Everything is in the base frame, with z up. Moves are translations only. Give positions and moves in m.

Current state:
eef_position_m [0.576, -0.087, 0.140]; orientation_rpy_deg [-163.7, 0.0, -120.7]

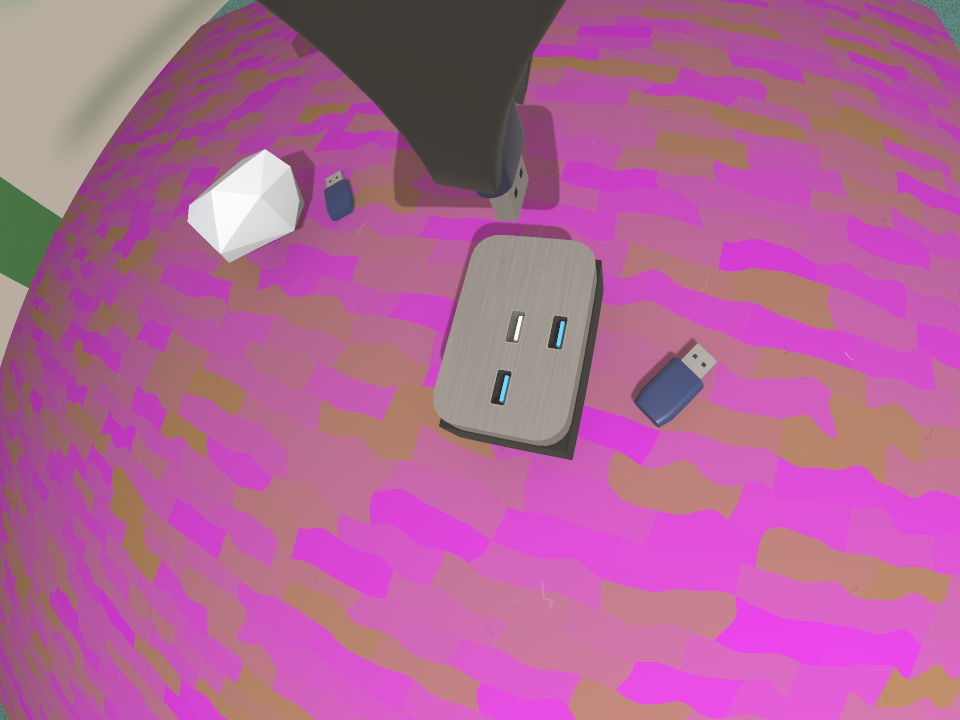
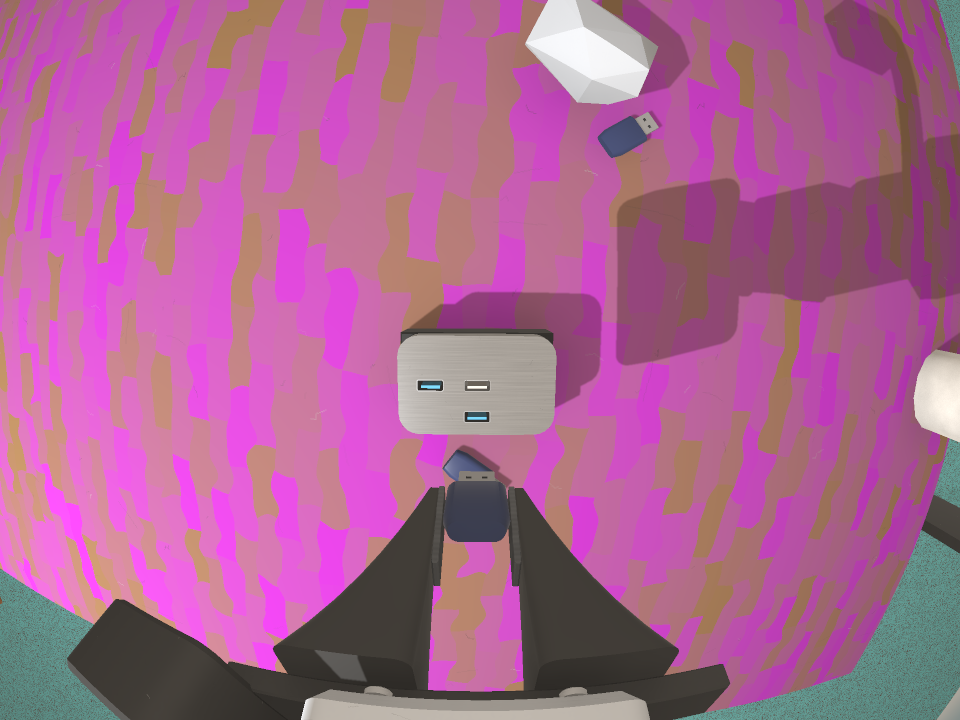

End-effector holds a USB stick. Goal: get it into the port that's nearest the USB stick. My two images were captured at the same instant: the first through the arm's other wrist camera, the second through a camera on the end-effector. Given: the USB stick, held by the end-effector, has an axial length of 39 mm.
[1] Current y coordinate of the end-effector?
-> -0.087
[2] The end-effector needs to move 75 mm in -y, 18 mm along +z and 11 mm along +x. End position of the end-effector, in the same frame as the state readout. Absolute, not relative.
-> [0.587, -0.162, 0.158]
